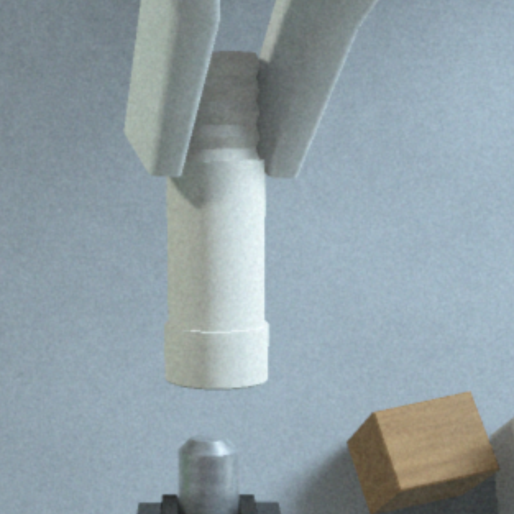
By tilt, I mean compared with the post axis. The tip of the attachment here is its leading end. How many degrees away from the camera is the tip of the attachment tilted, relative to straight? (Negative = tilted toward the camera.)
5°
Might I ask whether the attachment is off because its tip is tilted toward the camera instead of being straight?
No
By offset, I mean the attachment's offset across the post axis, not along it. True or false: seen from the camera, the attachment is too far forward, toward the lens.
True
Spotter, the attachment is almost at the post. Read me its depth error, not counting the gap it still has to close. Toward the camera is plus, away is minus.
+4 mm
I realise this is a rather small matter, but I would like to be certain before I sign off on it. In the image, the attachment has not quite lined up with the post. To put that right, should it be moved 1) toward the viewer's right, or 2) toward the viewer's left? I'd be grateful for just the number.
2
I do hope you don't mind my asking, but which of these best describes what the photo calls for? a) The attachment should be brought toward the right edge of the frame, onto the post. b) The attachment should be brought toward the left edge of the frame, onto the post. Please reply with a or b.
b
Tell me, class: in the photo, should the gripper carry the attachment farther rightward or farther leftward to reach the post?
It should carry it farther leftward.
